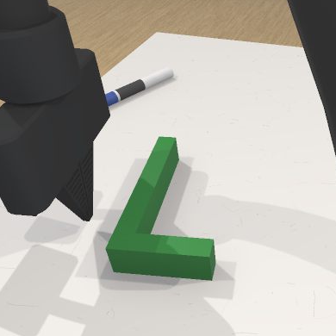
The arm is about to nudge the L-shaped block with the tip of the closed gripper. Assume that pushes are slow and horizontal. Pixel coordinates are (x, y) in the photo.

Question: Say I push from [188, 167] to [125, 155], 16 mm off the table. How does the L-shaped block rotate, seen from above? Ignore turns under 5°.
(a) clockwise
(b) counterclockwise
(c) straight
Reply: b
